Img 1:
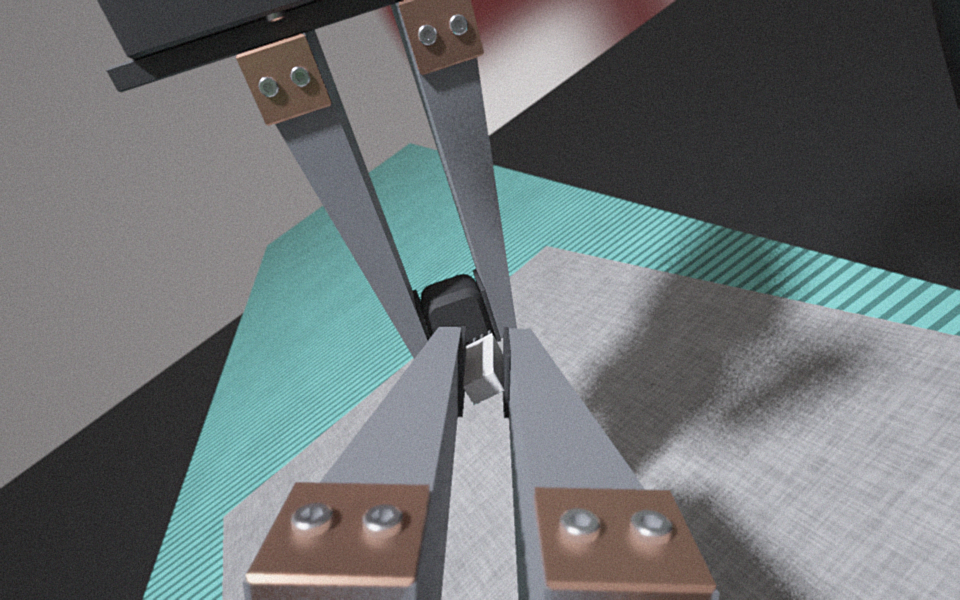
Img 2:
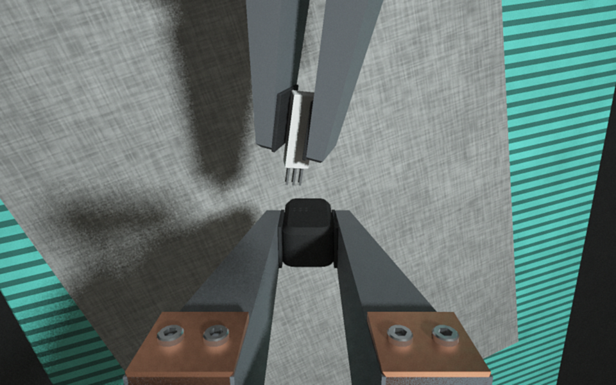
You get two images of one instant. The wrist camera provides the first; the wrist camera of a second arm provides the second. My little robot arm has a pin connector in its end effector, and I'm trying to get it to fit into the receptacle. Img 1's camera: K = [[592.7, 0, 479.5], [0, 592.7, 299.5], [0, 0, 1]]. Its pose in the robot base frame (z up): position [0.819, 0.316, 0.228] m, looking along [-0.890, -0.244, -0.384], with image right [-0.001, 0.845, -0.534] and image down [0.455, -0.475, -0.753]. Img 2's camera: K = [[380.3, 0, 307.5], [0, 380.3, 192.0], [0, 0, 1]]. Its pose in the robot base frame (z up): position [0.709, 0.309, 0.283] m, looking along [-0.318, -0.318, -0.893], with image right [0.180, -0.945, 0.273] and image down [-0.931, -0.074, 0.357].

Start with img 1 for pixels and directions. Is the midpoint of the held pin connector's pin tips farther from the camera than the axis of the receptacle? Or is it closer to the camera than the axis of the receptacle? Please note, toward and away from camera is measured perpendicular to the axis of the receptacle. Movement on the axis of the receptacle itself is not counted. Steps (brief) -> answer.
Img 1: tip at (484, 338), receptacle at (476, 344)
Img 2: tip at (292, 183), receptacle at (300, 209)
Let g be the gap along the axis, d the offset away from img 1's camera, and s the offset to the right in img 1
s ≈ 3.0 mm
In img 1 it looks -0.7 mm out along the axis: 0.47 g + 0.88 d - 0.01 s = -0.7
In img 2 it looks 10.1 mm out along the axis: 0.92 g + 0.4 d = 10.1
Solving: g = 14.7 mm, d = -8.6 mm
Answer: closer
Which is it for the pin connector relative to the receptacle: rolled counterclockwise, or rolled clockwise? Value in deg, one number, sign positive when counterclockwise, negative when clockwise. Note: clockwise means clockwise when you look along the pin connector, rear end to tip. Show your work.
Across its tip, its midline runs from (475, 343) to (492, 334)
Matched to the receptacle, that would run from (475, 341) to (493, 336)
So it's rolled about 11° counterclockwise
Answer: 11
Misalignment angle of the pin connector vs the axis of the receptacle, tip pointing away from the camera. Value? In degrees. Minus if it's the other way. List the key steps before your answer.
Tip at (484, 338)
30 mm back along its center line: (483, 380)
If it were straight, that would be at (503, 389)
The difference has a component of 14.6 px closer to the camera
At about 3.34 px/mm, that's 14.6 / 3.34 = 4.4 mm
Its rear end leans asin(4.4 / 30) = 8° that way, so its tip points farther from the camera
Answer: 8
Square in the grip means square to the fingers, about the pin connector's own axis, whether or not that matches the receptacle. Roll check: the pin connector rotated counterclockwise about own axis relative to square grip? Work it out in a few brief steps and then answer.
Across its tip, its midline runs from (475, 343) to (492, 334)
Square in the fingers, that would run from (474, 338) to (493, 339)
So it's rolled about 29° counterclockwise
Answer: yes
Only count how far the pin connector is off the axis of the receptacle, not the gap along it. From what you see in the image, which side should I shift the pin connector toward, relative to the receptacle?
The left
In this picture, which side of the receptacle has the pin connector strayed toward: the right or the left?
It has strayed toward the right.
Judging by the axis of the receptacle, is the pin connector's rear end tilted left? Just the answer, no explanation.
yes
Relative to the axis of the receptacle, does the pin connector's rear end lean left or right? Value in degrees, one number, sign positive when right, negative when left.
-8
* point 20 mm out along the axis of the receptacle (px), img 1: (486, 373)
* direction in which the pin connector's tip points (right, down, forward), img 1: [0.01, -0.29, 0.96]
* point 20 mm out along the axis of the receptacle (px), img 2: (300, 163)
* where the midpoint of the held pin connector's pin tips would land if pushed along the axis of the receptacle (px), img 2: (293, 218)
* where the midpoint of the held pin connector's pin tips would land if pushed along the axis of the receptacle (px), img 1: (476, 319)
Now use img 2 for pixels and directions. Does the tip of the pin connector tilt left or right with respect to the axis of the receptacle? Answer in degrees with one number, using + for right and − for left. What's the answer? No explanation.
-8
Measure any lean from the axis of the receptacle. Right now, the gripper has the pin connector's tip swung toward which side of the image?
Left
